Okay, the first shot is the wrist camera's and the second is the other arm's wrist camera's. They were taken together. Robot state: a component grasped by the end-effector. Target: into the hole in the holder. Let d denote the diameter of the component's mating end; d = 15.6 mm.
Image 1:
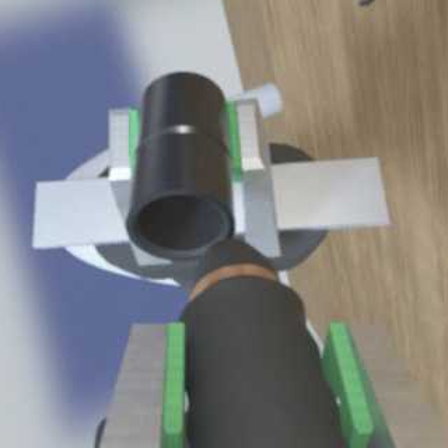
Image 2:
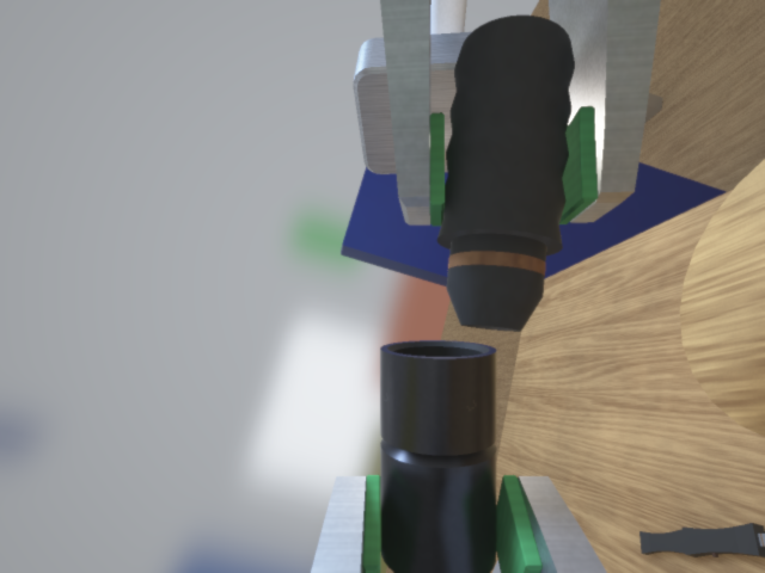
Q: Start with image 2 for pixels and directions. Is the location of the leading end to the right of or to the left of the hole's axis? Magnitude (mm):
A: right, 8.8 mm
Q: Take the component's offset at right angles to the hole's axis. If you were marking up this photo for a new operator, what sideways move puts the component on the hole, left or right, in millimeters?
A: Left, 8.8 mm
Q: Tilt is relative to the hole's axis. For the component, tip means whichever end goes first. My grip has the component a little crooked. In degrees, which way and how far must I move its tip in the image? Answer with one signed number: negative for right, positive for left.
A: -5°
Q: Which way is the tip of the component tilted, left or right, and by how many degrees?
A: Left, 5 degrees
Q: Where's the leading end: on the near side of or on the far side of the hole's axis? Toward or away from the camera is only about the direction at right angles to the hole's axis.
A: near side
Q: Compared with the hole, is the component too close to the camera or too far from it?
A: Too close
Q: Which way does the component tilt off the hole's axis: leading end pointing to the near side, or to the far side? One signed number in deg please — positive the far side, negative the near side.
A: -9
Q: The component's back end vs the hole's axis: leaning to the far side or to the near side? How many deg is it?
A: far side, 9°
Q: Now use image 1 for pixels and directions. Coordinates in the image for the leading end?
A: [228, 258]
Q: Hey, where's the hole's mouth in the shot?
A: [180, 227]
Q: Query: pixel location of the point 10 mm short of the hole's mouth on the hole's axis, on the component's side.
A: [179, 275]
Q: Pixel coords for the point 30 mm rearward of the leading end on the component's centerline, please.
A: [263, 425]
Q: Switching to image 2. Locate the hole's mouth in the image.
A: [437, 348]
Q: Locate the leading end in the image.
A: [490, 328]
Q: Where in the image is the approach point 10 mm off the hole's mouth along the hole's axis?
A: [437, 291]
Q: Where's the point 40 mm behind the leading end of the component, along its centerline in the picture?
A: [510, 100]
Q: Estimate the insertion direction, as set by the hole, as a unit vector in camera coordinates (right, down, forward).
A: [0.00, 1.00, 0.02]
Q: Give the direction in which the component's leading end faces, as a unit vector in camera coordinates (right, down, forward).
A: [-0.11, 0.99, -0.12]
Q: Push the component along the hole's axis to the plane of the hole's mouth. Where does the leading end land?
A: [490, 352]
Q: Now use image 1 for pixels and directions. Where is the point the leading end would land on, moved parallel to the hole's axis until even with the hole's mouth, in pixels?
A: [227, 240]
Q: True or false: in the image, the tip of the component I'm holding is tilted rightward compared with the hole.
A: False
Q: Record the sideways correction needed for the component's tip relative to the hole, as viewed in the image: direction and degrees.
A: Right, 6°
